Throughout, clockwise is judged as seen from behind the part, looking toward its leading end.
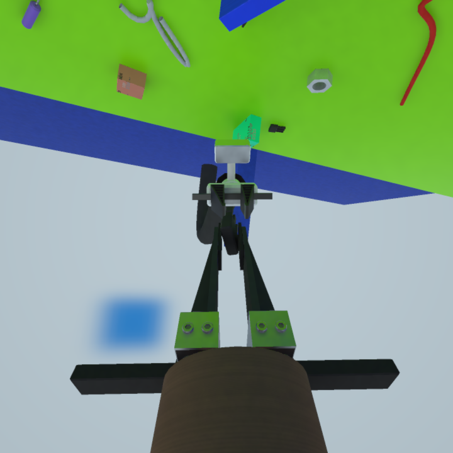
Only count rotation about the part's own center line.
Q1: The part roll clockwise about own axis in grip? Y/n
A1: no
